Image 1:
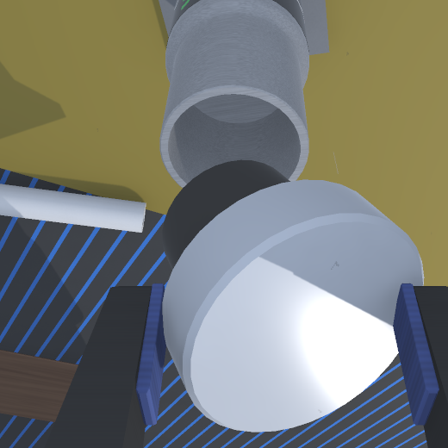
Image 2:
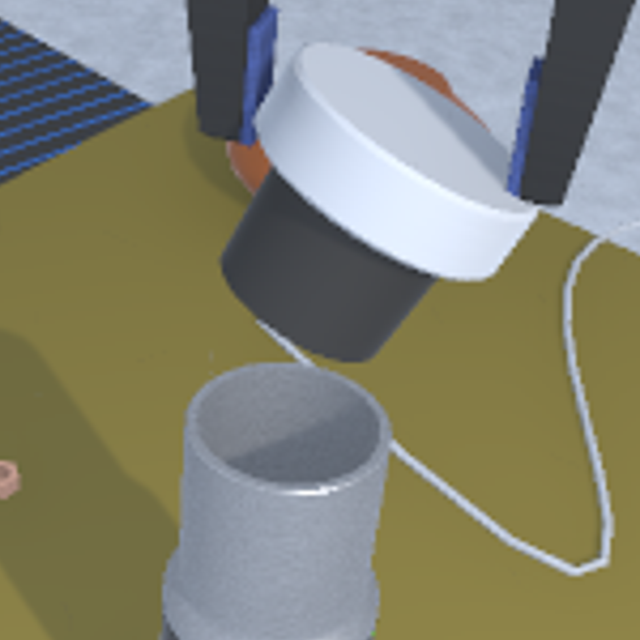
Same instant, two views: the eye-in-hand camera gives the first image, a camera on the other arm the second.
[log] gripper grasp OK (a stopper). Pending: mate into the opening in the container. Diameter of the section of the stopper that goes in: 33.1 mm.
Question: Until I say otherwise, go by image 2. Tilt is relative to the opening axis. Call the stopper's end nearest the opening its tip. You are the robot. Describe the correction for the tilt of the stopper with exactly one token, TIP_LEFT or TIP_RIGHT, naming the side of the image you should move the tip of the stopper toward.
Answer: TIP_RIGHT
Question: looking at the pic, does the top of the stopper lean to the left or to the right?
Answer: right
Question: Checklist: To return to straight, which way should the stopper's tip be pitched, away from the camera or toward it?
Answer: The tip should be pitched 6° away from the camera.
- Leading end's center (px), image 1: (231, 225)
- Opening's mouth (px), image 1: (234, 151)
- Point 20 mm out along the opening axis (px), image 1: (232, 204)
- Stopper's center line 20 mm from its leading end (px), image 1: (270, 276)
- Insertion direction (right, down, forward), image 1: [0.00, -0.68, 0.74]
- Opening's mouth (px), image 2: (288, 423)
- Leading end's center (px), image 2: (301, 300)
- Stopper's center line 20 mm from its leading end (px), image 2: (363, 209)
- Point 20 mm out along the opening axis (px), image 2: (298, 333)
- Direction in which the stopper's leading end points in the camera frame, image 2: [-0.49, 0.65, 0.58]
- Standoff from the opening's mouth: 26.9 mm
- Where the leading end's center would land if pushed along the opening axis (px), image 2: (288, 422)
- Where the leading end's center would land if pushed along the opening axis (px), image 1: (234, 151)
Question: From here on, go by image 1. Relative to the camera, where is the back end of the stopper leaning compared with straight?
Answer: Toward the camera
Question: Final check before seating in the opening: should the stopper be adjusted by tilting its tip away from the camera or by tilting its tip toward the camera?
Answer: It should be adjusted by tilting its tip 12° toward the camera.
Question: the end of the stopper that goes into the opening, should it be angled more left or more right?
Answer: right
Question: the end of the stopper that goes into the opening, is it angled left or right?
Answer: left
